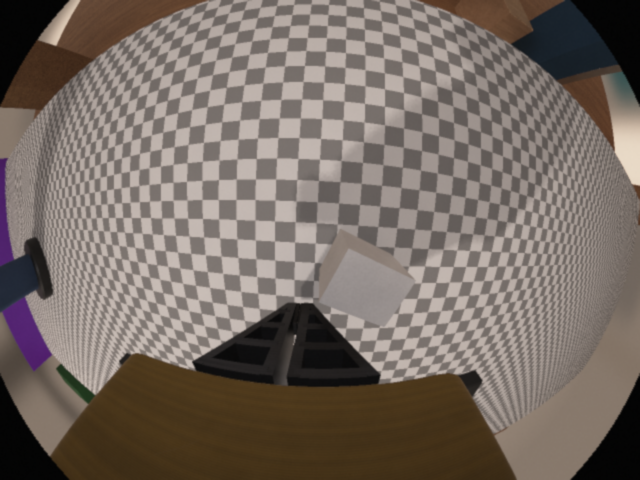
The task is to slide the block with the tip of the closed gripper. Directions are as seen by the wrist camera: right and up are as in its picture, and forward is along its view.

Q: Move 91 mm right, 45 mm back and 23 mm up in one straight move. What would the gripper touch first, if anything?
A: The block

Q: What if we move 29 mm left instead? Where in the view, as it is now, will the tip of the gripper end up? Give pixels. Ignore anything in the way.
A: [245, 306]
